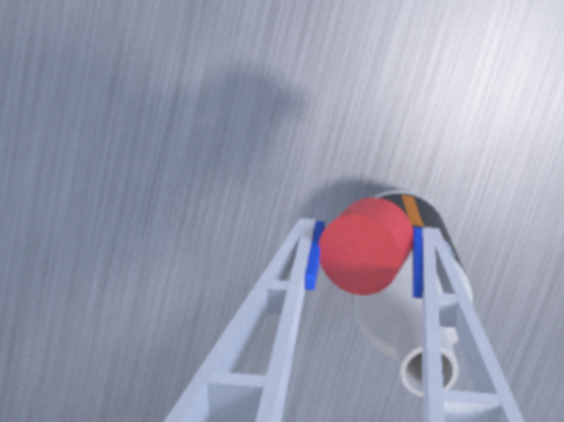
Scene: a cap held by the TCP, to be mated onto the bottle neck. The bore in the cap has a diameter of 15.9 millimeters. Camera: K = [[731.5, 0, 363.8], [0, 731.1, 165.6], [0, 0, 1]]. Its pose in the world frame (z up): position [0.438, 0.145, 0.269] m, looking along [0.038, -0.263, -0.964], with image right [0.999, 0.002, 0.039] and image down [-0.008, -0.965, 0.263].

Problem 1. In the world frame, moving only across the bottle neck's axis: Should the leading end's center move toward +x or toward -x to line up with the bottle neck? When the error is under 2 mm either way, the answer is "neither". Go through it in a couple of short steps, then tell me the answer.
Move to the right ≈ 6.3 mm, along [0.98, 0.20, 0.00]
Move away from the viewer ≈ 42.6 mm, along [0.20, -0.98, 0.00]
x: 6.3 × 0.98 + 42.6 × 0.2 = 14.7 mm
Answer: +x
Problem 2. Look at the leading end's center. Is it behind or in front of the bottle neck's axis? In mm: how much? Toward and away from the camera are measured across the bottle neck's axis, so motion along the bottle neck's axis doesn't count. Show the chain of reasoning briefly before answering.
Leading end at (375, 235), bottle neck at (429, 372)
Gap along the axis ≈ 6.4 mm
Pushed straight on, it lands at (374, 225)
Its miss has a component of 154.1 px toward the viewer
Scale that way ≈ 3.61 px/mm
Offset = 154.1 / 3.61 = 42.7 mm
Answer: 42.7 mm in front
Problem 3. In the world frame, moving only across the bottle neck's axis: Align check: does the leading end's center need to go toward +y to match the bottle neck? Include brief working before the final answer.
Move to the right ≈ 6.3 mm, along [0.98, 0.20, 0.00]
Move away from the viewer ≈ 42.6 mm, along [0.20, -0.98, 0.00]
y: 6.3 × 0.2 + 42.6 × -0.98 = -40.5 mm
Answer: No
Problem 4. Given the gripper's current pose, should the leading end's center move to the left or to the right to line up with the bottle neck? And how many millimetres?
6.3 mm right
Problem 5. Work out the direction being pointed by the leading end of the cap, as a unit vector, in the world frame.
[0.32, -0.02, -0.95]
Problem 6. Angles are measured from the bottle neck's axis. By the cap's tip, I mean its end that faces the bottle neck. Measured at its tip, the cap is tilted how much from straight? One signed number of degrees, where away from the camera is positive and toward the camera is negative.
+5°
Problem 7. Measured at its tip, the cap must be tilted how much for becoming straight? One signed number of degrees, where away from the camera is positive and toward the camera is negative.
-5°
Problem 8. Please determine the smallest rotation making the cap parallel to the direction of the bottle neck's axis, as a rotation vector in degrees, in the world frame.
[1, 19, 0]
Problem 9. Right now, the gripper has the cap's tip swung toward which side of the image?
Right
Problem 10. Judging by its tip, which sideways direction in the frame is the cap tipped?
Right
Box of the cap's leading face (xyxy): [338, 197, 414, 272]
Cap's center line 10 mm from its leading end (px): (363, 249)
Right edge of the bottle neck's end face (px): (457, 366)
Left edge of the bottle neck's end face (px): (400, 377)
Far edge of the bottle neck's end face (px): (434, 397)
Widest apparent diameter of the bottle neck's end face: 59 px
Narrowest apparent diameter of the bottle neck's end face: 52 px
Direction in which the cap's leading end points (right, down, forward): [0.28, -0.23, 0.93]
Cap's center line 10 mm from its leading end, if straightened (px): (378, 250)
